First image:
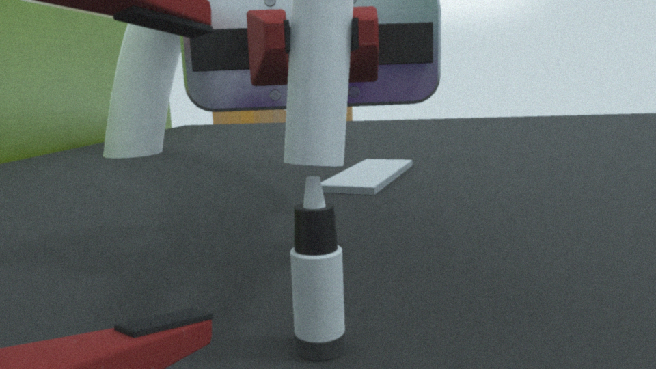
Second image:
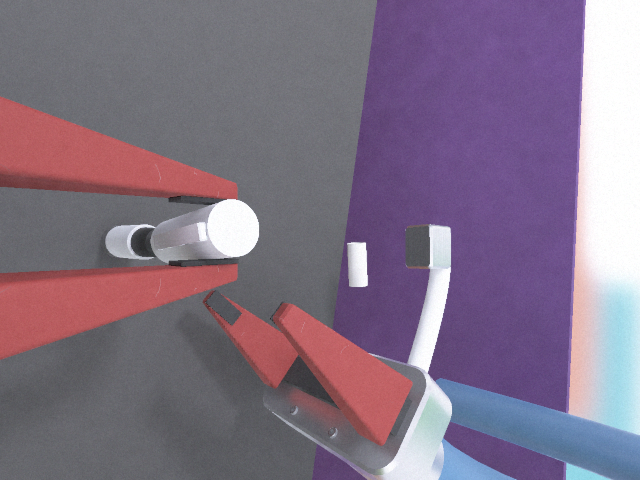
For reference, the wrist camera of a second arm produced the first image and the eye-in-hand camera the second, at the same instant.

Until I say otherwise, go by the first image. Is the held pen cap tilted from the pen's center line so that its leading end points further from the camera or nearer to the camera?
nearer
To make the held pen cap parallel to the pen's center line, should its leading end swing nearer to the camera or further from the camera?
further
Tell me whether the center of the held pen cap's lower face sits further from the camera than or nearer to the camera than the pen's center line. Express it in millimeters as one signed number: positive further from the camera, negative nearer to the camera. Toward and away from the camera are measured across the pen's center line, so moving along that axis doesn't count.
0
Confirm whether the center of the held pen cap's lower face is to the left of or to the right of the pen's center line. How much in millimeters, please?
0 mm
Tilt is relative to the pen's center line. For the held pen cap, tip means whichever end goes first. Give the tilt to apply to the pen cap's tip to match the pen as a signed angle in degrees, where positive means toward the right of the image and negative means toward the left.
+6°
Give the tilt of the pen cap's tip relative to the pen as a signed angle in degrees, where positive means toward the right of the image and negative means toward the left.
-6°
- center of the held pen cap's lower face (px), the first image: (313, 164)
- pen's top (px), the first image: (313, 177)
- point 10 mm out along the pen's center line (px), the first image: (311, 144)
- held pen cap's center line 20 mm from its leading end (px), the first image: (317, 98)
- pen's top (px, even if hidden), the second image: (169, 242)
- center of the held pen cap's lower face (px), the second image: (173, 242)
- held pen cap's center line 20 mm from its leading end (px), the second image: (194, 237)
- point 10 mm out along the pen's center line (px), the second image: (181, 243)
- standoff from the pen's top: 4 mm
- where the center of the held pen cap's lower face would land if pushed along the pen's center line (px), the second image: (168, 241)
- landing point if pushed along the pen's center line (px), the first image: (314, 177)
